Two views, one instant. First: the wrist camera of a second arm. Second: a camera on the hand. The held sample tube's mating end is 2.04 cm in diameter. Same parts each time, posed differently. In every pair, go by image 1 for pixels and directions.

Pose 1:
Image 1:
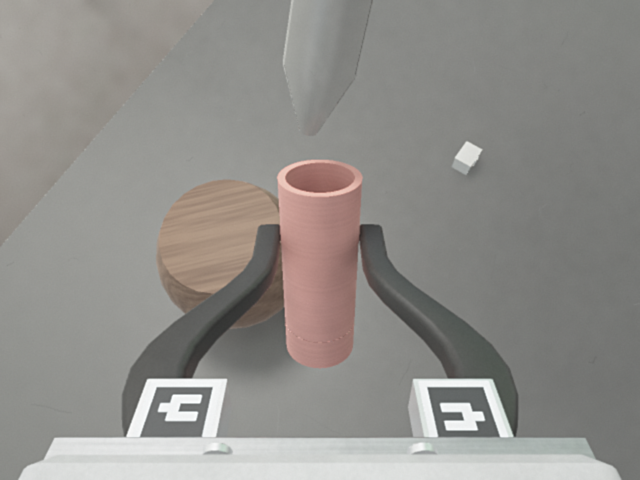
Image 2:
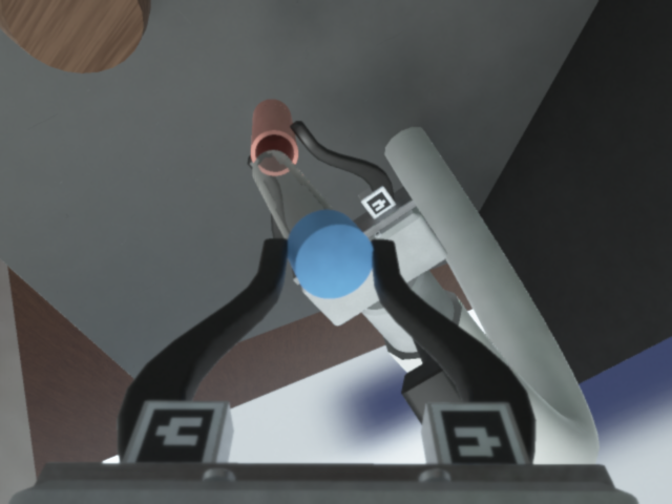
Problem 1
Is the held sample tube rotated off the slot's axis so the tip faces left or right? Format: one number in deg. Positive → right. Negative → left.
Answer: -10.8
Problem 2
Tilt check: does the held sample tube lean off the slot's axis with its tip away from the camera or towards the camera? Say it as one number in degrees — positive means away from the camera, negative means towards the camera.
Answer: 0.6
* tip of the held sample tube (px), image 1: (307, 132)
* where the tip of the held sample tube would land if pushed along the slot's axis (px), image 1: (308, 173)
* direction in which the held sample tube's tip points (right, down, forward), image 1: [-0.19, 0.82, 0.54]

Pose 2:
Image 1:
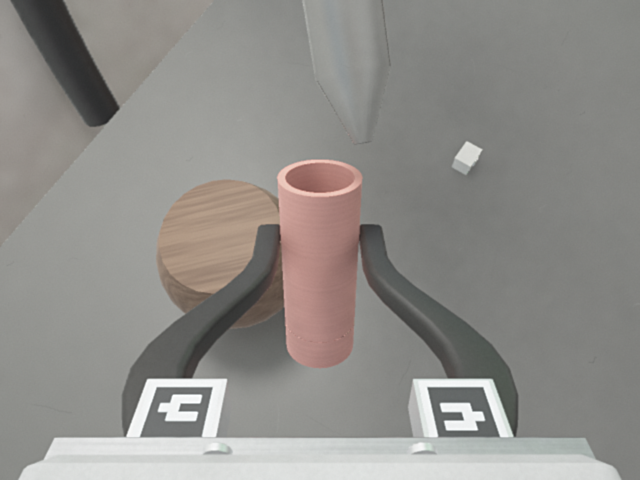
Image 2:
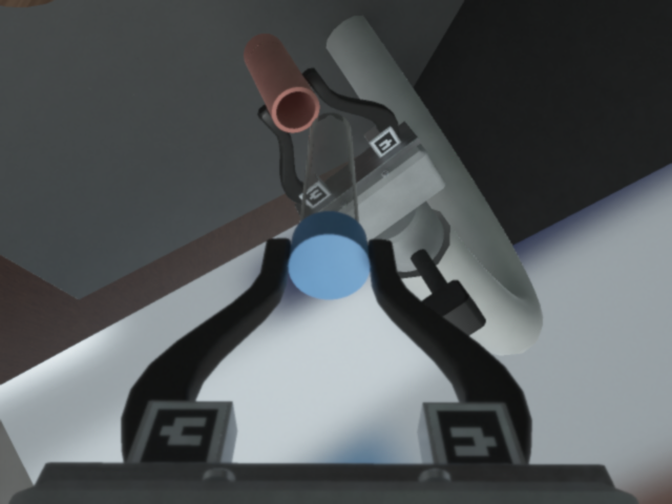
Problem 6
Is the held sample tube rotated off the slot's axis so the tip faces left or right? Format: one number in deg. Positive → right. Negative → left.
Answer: 10.5
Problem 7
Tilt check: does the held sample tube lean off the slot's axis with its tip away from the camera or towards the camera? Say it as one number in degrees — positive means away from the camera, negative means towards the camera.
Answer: -19.1
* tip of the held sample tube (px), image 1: (363, 142)
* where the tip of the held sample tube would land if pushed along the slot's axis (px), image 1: (360, 188)
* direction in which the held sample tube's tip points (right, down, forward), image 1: [0.17, 0.96, 0.23]
